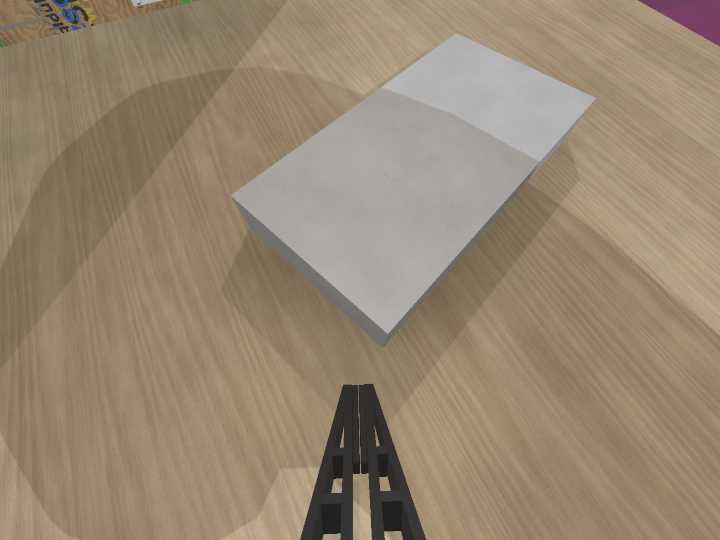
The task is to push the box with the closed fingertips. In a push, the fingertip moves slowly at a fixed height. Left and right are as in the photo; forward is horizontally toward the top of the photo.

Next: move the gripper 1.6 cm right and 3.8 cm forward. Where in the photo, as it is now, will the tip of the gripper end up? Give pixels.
(398, 287)

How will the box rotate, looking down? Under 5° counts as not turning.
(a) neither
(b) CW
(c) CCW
a
